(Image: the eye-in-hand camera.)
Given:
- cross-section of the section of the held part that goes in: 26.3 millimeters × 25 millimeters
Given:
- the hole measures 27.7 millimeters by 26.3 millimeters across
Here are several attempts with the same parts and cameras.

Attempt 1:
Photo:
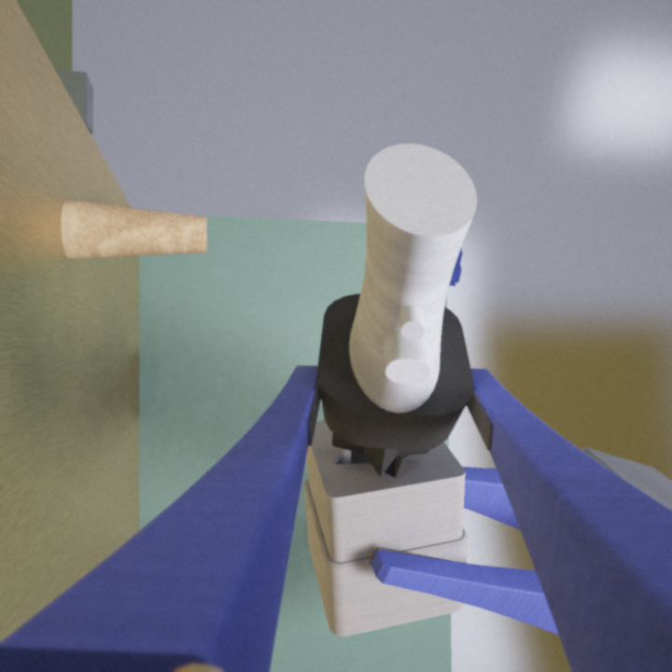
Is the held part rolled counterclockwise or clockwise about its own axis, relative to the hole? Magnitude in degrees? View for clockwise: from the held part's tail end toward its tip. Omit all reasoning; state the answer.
Clockwise, 15.1°
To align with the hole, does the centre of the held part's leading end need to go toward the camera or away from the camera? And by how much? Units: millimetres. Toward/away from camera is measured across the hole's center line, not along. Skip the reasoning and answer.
Away, 2.2 mm
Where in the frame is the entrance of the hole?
[378, 446]
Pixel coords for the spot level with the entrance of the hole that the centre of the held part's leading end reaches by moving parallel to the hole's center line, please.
[380, 450]
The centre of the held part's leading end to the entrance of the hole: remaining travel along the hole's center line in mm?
3.9 mm

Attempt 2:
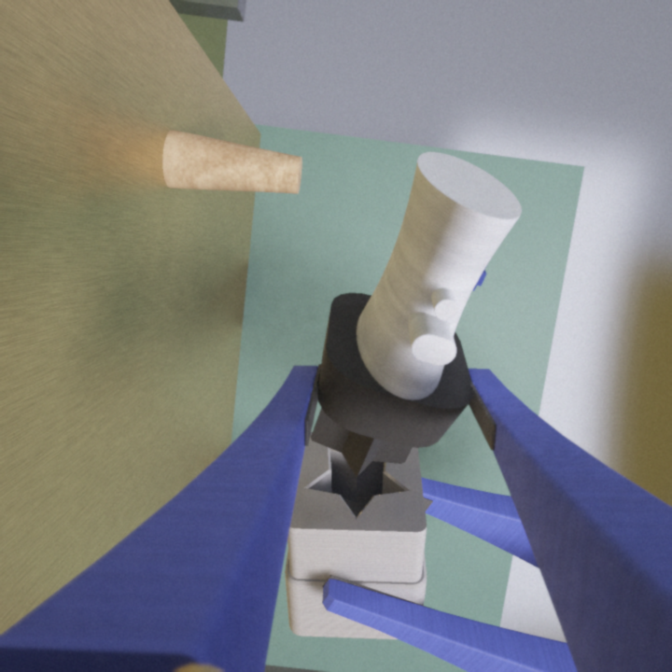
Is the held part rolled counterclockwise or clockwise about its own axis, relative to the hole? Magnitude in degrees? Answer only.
0.0°
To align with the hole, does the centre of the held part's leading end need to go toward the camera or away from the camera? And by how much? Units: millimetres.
Away, 2.2 mm
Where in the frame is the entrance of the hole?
[357, 476]
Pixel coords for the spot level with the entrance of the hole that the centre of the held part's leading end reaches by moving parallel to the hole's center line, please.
[356, 482]
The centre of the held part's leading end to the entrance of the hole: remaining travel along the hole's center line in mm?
15.0 mm

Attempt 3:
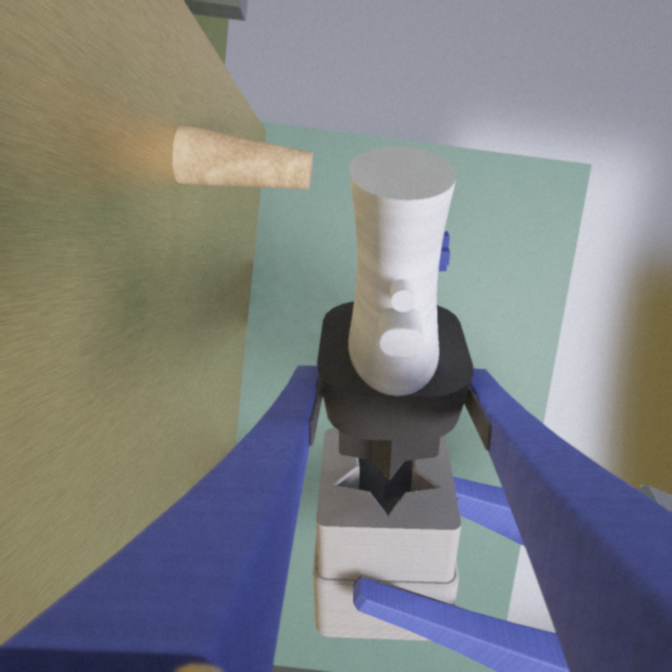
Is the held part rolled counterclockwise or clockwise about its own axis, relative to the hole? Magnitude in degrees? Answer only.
0.0°
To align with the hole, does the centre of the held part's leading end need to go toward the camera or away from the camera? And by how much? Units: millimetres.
0.0 mm
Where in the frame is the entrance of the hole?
[386, 473]
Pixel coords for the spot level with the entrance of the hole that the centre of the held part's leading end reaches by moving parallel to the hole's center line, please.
[386, 473]
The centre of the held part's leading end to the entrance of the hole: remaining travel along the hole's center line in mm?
10.2 mm

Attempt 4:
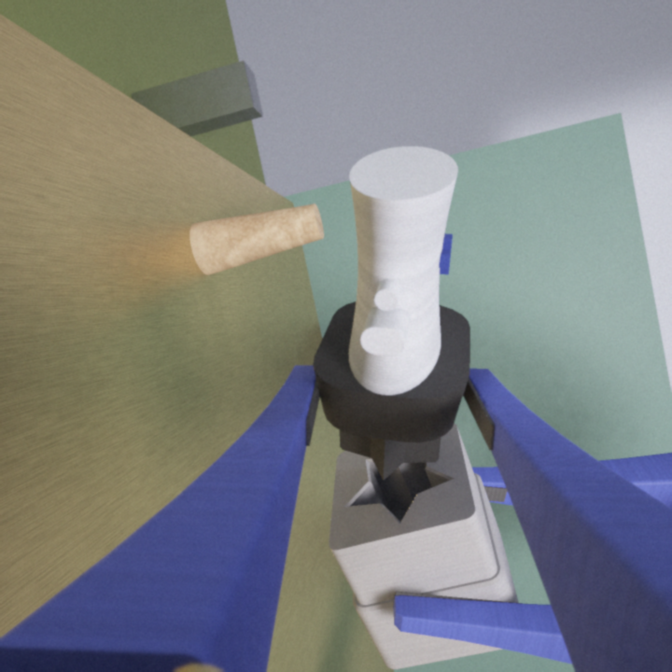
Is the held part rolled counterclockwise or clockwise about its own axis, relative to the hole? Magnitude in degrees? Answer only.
Clockwise, 9.3°
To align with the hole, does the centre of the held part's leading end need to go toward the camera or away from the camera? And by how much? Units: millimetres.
Toward, 5.9 mm
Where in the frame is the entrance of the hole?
[397, 480]
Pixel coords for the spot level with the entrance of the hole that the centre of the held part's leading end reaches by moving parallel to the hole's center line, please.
[398, 465]
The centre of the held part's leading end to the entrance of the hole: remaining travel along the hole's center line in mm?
6.9 mm

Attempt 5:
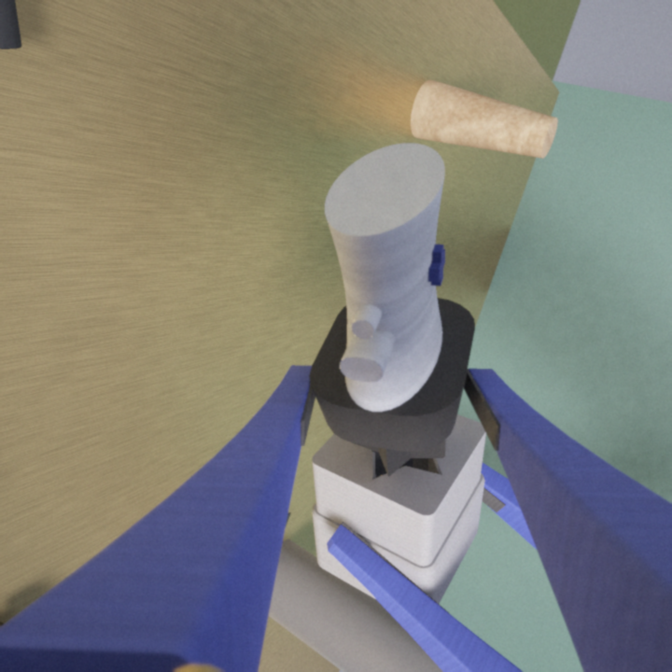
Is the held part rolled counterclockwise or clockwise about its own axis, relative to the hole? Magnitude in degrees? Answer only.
Counterclockwise, 16.2°
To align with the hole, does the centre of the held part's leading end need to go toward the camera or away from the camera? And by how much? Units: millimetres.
Away, 2.0 mm
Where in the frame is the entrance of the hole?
[401, 443]
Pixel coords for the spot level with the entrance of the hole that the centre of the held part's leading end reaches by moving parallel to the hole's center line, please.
[399, 448]
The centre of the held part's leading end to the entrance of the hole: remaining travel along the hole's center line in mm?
3.4 mm

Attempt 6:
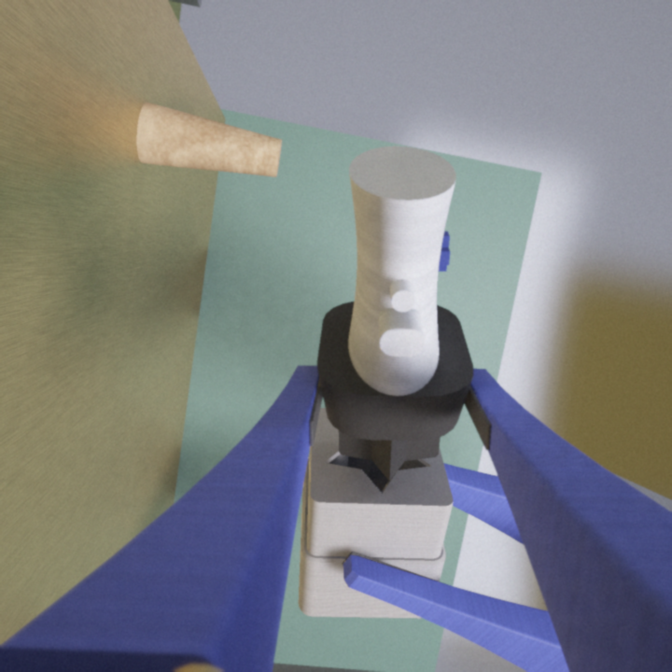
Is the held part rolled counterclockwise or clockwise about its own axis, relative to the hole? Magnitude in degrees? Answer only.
Clockwise, 4.0°
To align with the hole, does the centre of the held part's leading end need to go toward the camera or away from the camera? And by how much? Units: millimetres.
Away, 3.2 mm
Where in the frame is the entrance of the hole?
[376, 452]
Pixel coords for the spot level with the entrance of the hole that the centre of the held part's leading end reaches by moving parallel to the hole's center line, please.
[385, 461]
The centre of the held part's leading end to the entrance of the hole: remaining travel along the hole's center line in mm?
5.7 mm

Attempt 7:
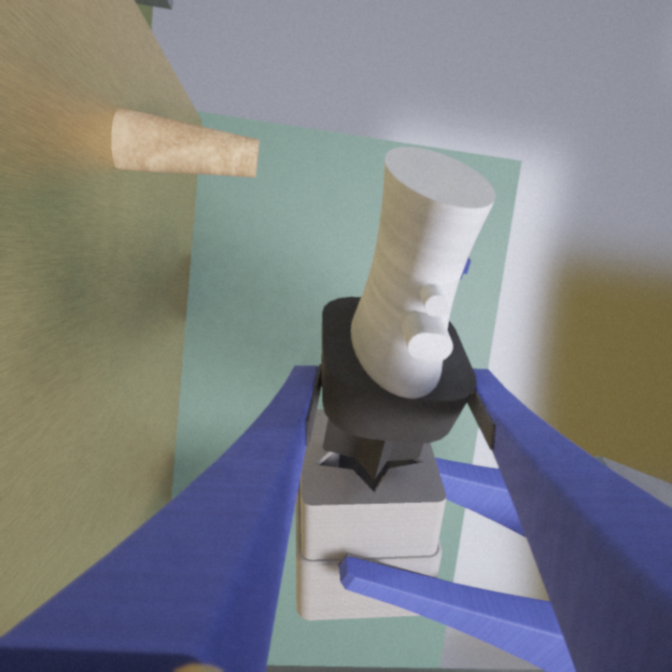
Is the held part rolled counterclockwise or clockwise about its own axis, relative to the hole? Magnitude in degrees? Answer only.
Clockwise, 1.5°
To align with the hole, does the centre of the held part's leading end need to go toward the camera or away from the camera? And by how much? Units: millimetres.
Away, 2.1 mm
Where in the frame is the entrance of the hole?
[367, 451]
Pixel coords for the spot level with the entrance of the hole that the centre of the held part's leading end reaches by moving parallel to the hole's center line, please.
[368, 456]
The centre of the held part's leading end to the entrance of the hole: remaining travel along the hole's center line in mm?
4.4 mm

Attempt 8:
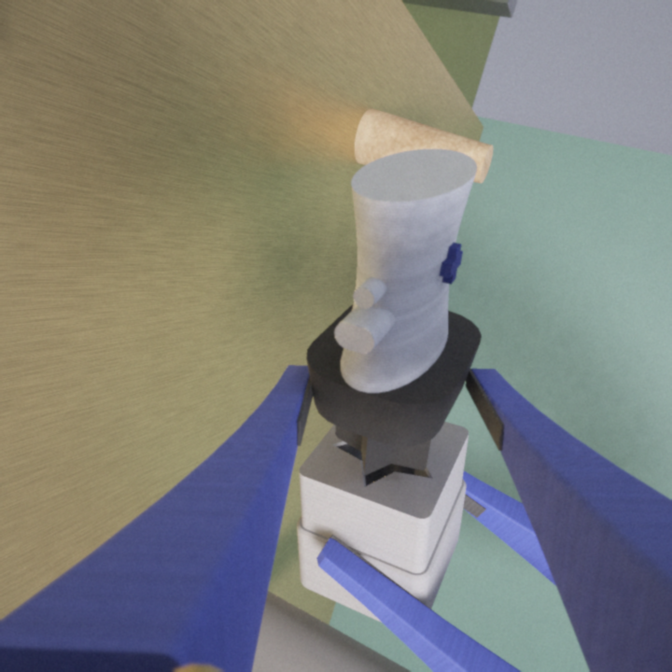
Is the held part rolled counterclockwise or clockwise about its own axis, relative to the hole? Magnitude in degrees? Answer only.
Clockwise, 0.1°
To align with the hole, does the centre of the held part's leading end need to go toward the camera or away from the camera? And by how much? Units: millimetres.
Away, 2.3 mm
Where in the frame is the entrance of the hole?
[387, 450]
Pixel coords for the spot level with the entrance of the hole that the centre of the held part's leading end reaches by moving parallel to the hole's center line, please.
[384, 455]
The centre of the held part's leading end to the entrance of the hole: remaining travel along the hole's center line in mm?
4.0 mm
